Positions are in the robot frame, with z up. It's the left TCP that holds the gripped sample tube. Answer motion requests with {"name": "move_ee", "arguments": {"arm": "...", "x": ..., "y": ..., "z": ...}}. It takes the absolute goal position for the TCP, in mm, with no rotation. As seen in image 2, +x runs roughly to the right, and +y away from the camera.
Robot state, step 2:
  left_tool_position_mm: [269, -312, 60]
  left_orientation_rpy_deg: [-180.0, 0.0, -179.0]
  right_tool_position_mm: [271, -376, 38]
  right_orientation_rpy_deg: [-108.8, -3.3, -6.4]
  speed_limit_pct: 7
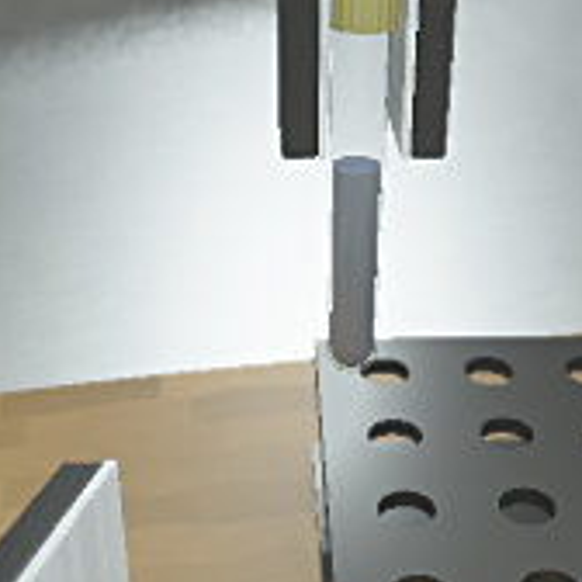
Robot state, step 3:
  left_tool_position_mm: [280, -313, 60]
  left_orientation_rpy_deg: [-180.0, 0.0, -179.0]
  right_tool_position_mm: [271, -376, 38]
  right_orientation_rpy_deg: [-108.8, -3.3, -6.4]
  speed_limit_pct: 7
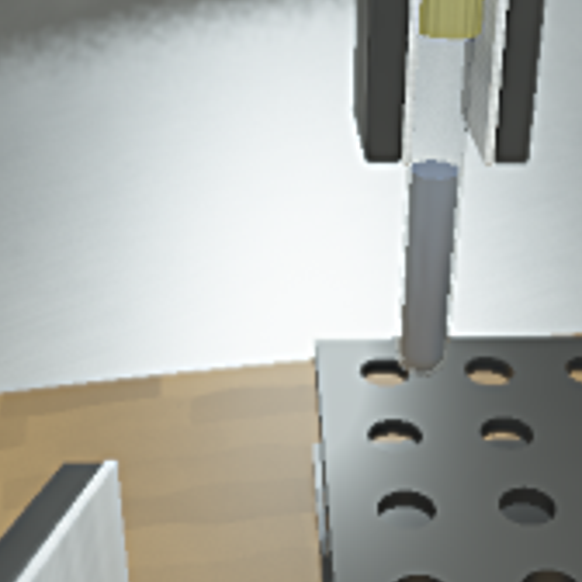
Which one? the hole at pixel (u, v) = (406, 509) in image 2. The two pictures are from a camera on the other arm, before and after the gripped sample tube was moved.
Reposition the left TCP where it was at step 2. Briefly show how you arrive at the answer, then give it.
Now at [280, -313, 60]
Move by [-11, 1, 0]
x: 280 - 11 = 269
y: -313 + 1 = -312
z: 60 + 0 = 60
Answer: {"name": "move_ee", "arguments": {"arm": "left", "x": 269, "y": -312, "z": 60}}
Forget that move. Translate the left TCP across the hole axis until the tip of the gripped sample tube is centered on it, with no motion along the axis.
{"name": "move_ee", "arguments": {"arm": "left", "x": 279, "y": -314, "z": 60}}
